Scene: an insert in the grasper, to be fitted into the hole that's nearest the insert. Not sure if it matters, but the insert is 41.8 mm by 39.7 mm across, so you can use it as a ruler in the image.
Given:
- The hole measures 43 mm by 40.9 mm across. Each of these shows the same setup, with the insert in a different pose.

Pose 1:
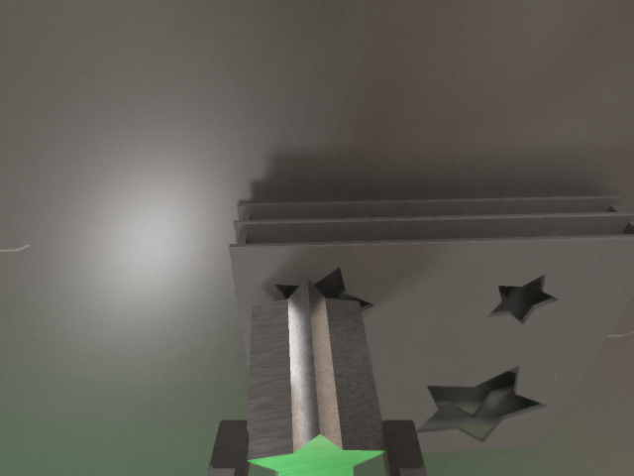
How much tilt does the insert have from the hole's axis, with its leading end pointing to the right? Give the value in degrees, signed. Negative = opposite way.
-1.7

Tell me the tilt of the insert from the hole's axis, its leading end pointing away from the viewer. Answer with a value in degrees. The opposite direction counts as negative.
-6.3

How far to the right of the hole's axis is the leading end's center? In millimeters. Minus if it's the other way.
-6.2

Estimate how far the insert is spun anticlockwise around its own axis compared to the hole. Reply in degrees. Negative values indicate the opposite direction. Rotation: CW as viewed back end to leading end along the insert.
16.3

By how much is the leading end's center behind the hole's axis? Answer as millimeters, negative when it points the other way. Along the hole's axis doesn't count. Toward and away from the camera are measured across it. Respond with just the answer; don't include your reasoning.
-0.9

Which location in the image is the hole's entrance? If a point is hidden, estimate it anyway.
[320, 307]

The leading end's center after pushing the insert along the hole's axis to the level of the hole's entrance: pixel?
[305, 306]

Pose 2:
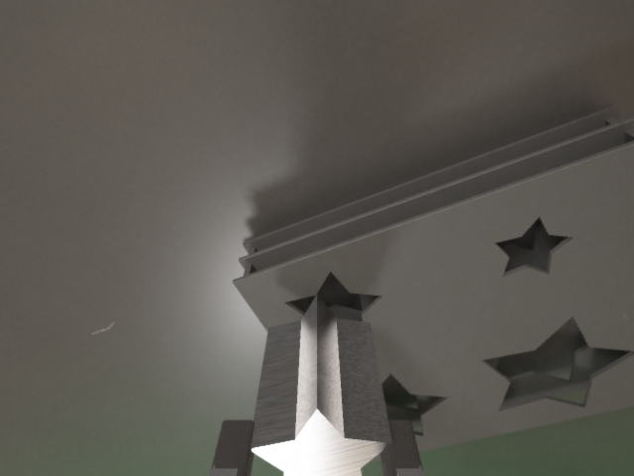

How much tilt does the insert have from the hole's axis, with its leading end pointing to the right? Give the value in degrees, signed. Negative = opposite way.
-0.8

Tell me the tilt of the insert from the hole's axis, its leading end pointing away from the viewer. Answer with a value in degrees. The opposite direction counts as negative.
7.8

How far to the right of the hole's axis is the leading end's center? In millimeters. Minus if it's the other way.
-6.3

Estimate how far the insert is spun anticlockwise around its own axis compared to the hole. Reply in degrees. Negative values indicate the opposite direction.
-2.0

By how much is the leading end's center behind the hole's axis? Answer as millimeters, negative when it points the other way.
1.8

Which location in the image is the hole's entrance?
[334, 311]

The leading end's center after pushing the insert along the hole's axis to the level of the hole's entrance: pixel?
[320, 314]

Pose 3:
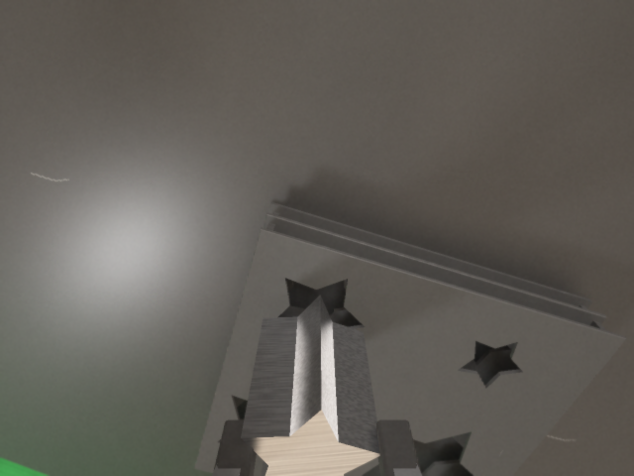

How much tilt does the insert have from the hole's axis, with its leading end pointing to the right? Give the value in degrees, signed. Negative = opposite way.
-2.8

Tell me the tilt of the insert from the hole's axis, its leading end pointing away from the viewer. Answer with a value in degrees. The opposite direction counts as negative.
0.3

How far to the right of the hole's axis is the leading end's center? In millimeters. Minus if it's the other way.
-1.5

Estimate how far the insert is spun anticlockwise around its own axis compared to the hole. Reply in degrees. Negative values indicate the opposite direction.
25.4

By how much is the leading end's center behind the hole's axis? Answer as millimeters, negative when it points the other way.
3.4

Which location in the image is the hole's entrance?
[316, 313]

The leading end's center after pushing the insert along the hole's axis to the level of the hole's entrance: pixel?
[312, 319]

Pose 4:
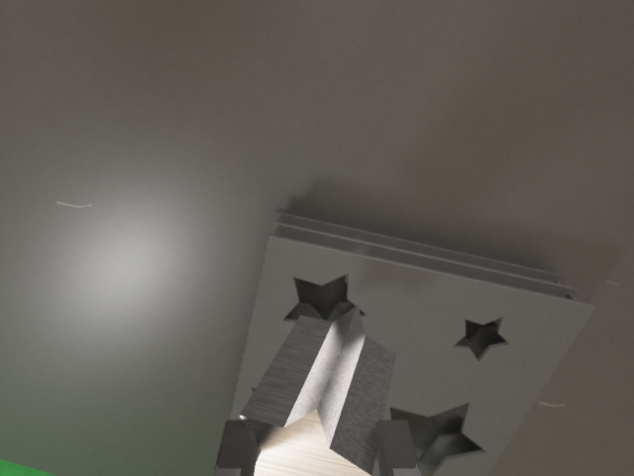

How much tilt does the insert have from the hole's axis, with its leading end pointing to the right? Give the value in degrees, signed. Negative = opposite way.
16.7

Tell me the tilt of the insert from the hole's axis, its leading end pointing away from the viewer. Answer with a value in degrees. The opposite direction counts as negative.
4.3

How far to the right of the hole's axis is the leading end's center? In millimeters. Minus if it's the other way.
7.7

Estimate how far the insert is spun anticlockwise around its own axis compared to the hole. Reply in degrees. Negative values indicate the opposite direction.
17.4

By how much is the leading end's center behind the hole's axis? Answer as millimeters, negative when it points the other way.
-4.4

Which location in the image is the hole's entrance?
[323, 306]

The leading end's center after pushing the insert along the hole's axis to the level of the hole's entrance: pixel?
[338, 298]

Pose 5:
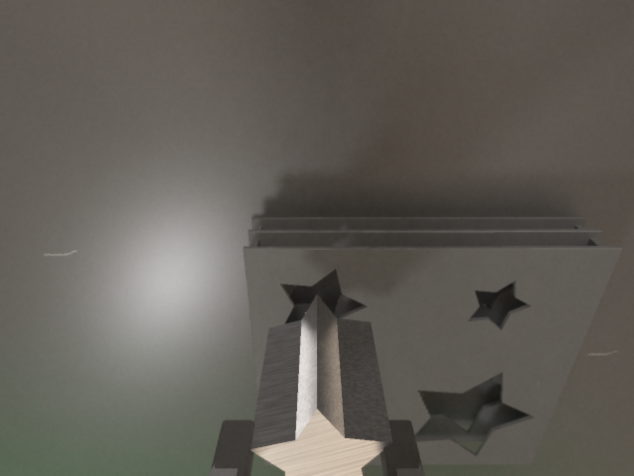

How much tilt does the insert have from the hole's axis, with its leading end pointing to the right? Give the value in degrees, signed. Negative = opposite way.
0.1

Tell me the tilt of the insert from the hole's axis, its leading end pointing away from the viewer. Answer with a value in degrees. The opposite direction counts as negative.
3.6

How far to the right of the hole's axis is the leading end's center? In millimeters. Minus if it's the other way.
0.1

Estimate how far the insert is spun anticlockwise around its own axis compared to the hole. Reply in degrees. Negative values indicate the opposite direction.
22.0

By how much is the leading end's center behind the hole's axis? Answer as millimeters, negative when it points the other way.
-3.4

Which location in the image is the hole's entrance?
[320, 306]

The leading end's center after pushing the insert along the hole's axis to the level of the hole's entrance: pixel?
[320, 300]

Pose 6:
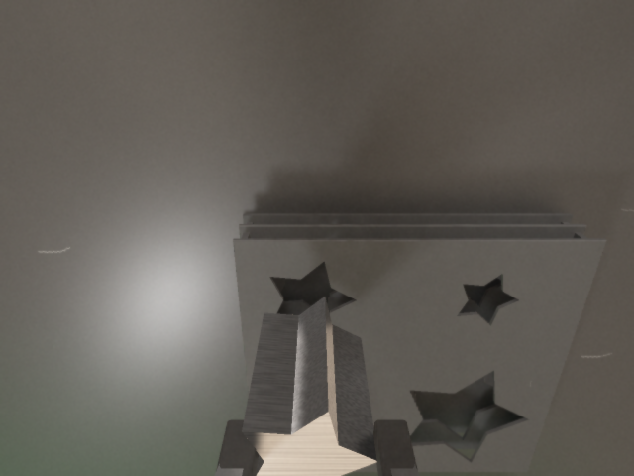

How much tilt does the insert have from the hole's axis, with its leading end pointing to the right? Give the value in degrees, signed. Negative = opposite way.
0.0

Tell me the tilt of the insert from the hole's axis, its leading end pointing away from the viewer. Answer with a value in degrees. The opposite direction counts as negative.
0.0

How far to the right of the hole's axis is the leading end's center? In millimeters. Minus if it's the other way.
0.0

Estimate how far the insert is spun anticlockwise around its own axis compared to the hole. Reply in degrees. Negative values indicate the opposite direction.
0.0

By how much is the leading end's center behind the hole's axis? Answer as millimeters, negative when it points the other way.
0.0

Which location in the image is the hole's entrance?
[309, 300]

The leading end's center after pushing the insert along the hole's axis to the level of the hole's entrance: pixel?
[309, 300]

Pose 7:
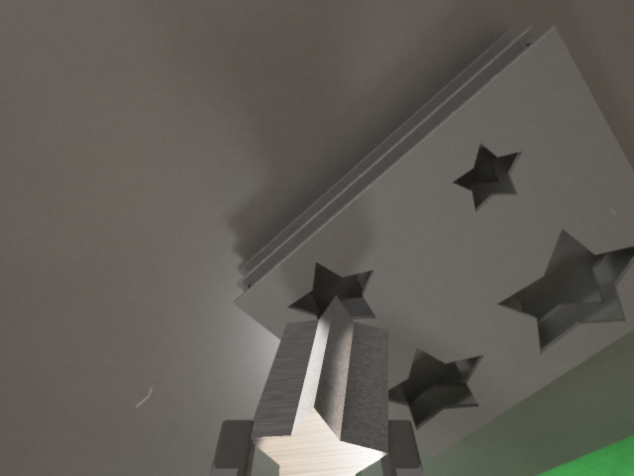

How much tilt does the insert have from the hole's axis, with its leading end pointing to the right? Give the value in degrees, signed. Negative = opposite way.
13.7

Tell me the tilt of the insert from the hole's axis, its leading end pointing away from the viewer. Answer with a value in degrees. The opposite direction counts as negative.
3.1

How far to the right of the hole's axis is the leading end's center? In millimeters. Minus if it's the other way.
-3.3

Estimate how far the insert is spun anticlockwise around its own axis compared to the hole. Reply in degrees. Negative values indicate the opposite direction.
-22.1

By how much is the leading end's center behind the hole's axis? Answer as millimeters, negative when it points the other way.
4.4

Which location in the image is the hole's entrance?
[336, 300]

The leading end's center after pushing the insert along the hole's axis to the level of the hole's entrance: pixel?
[330, 309]
